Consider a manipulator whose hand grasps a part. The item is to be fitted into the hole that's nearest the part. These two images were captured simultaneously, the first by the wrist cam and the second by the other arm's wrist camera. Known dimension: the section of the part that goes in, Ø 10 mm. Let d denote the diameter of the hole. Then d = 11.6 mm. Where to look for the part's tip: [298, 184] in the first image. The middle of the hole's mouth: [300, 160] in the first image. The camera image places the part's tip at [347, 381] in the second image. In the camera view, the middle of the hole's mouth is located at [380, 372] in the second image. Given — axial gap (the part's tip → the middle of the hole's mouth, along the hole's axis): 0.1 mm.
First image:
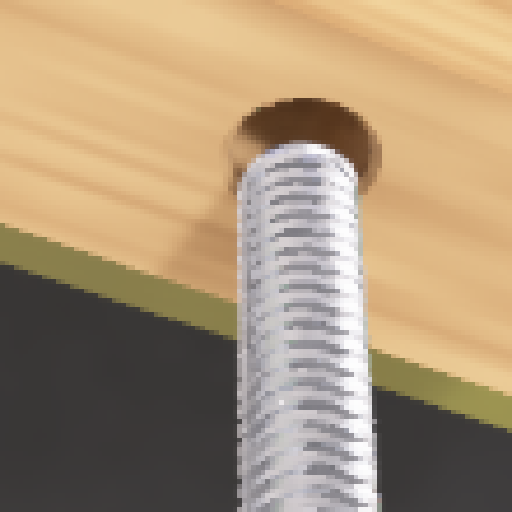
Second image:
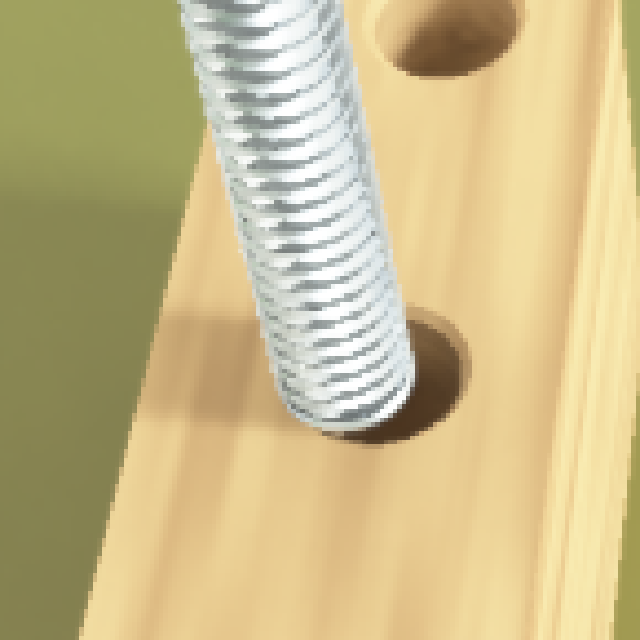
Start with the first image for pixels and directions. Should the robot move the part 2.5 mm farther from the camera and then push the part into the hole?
Not yet. That move goes the wrong way. Shift the part 2.5 mm closer to the camera. Then slide it straight in.
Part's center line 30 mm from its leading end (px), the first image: [308, 470]
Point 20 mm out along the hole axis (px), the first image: [306, 342]
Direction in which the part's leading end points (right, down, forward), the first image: [0.03, -0.78, 0.63]
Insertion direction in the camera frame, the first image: [0.03, -0.78, 0.63]
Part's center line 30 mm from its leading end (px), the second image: [279, 83]
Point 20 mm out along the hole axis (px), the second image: [340, 182]
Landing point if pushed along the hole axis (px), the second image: [347, 383]
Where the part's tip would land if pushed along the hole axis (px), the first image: [298, 183]
